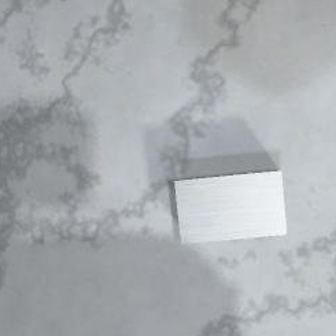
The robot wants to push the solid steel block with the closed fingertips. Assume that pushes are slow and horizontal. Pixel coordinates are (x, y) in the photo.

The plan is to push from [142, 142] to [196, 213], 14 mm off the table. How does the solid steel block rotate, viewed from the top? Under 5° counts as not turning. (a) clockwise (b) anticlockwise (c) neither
b
